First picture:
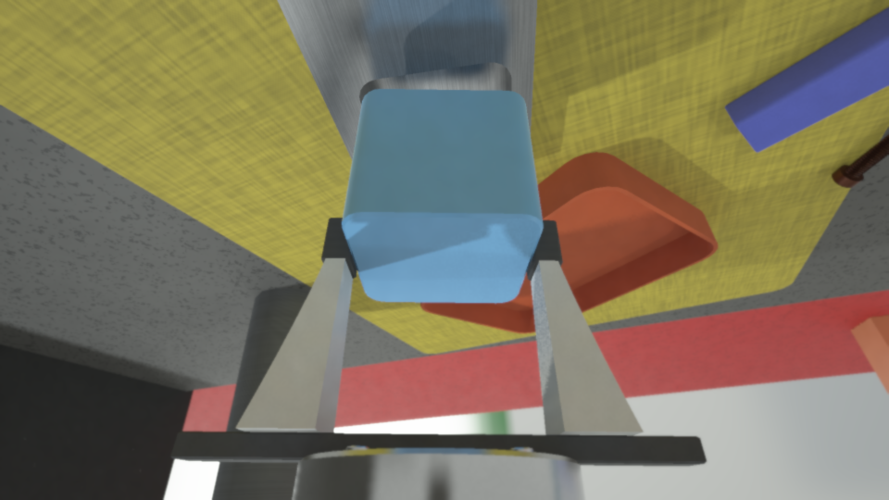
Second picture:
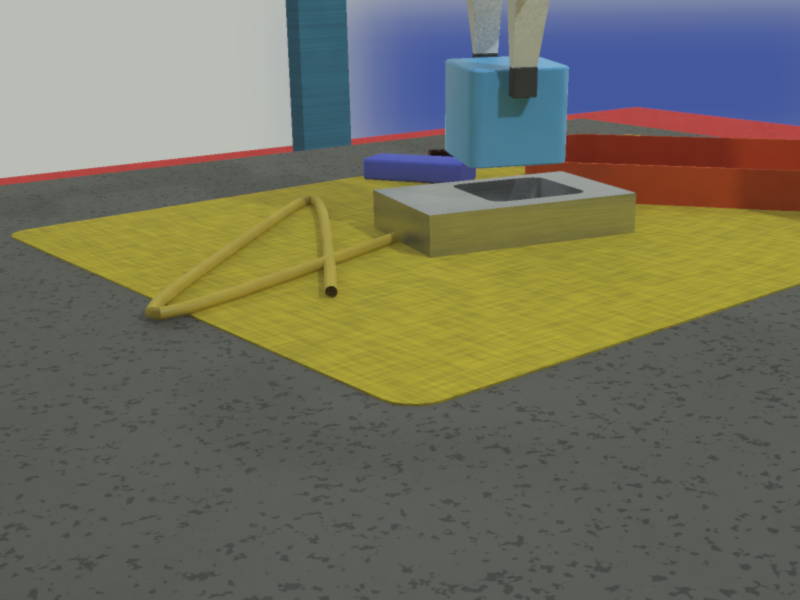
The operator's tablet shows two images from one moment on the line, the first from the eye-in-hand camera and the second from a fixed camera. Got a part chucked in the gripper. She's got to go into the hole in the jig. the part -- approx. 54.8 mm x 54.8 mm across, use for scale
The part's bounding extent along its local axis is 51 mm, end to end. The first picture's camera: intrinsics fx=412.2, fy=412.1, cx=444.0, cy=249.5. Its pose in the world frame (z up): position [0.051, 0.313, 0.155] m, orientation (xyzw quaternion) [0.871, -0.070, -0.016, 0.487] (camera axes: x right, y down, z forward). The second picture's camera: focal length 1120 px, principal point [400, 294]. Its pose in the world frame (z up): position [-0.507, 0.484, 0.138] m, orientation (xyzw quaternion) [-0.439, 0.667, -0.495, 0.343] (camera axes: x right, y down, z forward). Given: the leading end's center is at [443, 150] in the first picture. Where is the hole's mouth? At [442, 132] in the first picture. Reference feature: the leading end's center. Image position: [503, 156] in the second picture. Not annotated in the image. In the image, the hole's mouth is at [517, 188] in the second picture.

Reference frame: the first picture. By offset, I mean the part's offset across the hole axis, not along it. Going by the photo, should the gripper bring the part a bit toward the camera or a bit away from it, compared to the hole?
A bit away from the camera, 8.1 mm.
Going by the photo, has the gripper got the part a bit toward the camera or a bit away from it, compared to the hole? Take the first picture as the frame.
A bit toward the camera, 8.1 mm.
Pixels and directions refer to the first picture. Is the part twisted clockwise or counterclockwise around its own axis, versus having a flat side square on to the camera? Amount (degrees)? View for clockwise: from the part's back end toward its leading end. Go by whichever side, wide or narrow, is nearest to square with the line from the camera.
0.0 deg
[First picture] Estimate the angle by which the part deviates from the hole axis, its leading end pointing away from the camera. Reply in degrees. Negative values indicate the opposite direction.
-0.1
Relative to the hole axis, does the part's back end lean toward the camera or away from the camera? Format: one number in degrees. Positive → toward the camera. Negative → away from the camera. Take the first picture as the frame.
-0.1
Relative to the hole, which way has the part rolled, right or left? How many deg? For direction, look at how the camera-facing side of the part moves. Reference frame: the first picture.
right, 8.5 deg
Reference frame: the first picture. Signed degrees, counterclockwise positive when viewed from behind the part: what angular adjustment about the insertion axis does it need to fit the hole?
+8.5
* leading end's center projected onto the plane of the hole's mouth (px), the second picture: [503, 189]
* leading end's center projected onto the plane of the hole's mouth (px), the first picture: [441, 116]
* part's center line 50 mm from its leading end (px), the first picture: [442, 265]
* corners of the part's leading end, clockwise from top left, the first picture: [362, 89], [526, 91], [504, 195], [381, 193]
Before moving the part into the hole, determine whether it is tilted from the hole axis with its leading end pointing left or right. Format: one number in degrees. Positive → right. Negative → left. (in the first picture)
2.8
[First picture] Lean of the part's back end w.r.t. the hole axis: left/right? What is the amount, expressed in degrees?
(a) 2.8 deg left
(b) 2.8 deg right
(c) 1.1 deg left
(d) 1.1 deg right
a
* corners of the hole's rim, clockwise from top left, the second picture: [448, 185], [537, 176], [589, 192], [494, 202]
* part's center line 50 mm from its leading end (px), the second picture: [505, 64]
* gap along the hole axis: 18.6 mm
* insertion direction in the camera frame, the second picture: [0.02, 0.96, 0.27]
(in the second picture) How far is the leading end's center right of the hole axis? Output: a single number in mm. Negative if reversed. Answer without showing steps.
-7.6
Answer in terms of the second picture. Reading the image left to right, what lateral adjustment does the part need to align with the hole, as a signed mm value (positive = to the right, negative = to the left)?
+7.6 mm
